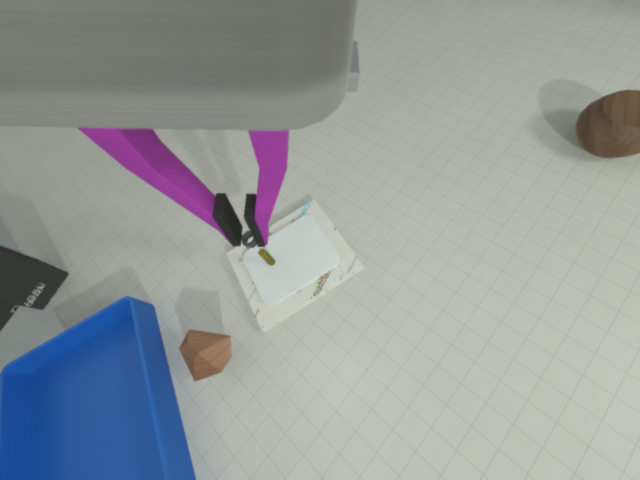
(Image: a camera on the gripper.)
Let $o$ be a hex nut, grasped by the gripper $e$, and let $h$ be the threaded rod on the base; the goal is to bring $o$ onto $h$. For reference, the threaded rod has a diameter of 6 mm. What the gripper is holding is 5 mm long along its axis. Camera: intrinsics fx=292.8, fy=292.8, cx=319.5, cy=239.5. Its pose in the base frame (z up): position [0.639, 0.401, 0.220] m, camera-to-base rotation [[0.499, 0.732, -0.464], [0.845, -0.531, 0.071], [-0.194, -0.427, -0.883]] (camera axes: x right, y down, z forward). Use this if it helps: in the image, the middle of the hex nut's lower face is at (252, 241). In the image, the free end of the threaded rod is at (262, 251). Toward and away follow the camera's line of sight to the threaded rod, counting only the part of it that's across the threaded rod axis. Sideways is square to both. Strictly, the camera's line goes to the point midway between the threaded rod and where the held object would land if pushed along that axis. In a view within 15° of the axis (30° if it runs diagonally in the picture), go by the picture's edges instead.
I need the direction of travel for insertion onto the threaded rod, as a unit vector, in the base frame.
[0.00, 0.00, -1.00]

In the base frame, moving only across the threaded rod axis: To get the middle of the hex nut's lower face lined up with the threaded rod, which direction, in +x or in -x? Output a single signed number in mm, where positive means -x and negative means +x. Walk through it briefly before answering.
Move right ≈ -0.2 mm, along [-0.22, 0.98, 0.00]
Move away from the camera ≈ -1.1 mm, along [-0.98, -0.22, 0.00]
x: -0.2 × -0.22 + -1.1 × -0.98 = 1.1 mm
Final answer: -1.1

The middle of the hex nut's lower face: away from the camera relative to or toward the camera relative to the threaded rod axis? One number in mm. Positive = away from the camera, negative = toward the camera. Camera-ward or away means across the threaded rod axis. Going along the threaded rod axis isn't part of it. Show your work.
Lower end at (252, 241), threaded rod at (262, 251)
Gap along the axis ≈ 16.0 mm
Pushed straight on, it lands at (261, 250)
Its miss has a component of 1.4 px away from the camera
Scale that way ≈ 1.22 px/mm
Offset = 1.4 / 1.22 = 1.1 mm
Final answer: +1.1

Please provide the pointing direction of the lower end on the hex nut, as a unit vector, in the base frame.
[-0.02, 0.06, -1.00]

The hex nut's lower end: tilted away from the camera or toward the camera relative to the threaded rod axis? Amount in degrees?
Unclear from this view: probably between 3 deg toward and 26 deg away. I'd look again from closer, or from another side.

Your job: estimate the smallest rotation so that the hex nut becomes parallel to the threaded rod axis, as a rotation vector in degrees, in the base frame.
[-3, -1, 0]

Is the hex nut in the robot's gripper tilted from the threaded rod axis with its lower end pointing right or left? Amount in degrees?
Can't tell exactly from this view: probably between 2 deg left and 28 deg right. I'd look again from closer, or from another side.
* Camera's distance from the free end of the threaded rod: 20.8 cm
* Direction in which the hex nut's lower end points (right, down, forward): [0.24, 0.38, 0.89]
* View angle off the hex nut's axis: 35 deg
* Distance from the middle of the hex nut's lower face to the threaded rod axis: 1.1 mm
